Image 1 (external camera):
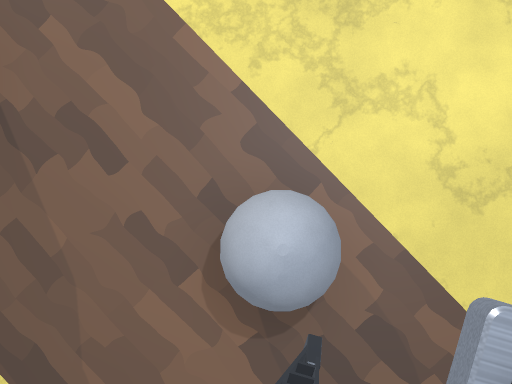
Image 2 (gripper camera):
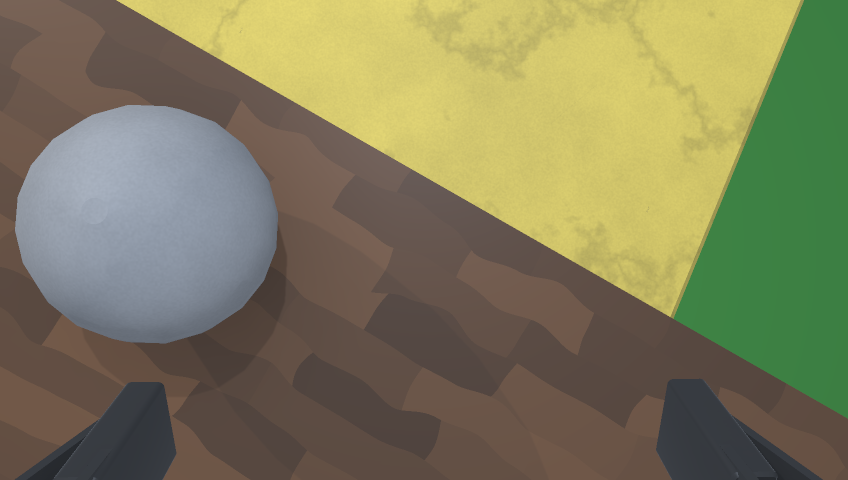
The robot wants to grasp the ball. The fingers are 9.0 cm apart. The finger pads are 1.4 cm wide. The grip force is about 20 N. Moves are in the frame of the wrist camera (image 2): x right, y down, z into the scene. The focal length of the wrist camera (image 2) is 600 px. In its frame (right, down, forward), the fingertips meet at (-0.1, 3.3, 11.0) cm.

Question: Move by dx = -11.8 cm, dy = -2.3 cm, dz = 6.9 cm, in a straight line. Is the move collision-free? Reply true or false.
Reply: false

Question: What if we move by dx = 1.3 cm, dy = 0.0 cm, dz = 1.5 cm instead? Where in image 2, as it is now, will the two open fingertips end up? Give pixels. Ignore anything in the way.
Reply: (265, 397) and (695, 394)

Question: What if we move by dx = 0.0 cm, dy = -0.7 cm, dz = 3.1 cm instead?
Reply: (227, 350) and (608, 348)

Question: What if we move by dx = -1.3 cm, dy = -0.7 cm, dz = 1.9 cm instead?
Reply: (147, 361) and (564, 358)
